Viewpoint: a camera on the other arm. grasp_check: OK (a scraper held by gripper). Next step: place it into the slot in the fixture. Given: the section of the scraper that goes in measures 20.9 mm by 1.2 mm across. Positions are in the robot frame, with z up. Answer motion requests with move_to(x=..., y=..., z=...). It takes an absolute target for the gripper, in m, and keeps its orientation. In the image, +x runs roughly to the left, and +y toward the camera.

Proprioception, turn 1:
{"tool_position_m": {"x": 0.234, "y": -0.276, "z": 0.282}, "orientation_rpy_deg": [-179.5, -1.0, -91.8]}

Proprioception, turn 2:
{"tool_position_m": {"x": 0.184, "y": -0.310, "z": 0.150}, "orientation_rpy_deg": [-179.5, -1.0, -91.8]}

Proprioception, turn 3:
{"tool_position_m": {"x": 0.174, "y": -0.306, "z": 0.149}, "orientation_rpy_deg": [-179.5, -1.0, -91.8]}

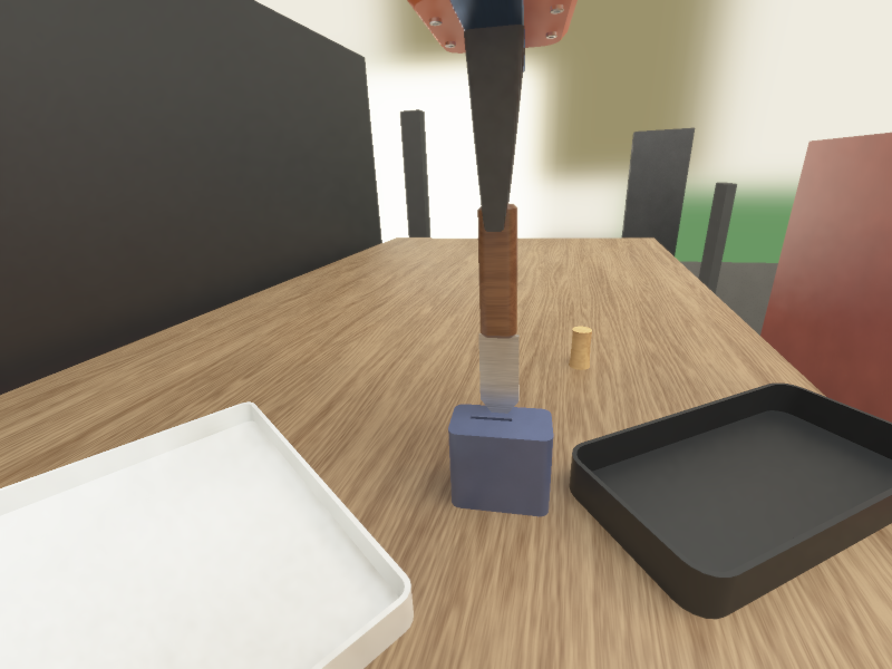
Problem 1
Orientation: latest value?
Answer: [-179.5, -1.0, -91.8]
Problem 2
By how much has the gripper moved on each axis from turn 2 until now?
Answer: {"x": -0.010, "y": 0.004, "z": -0.001}
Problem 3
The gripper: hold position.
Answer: move_to(x=0.174, y=-0.306, z=0.149)
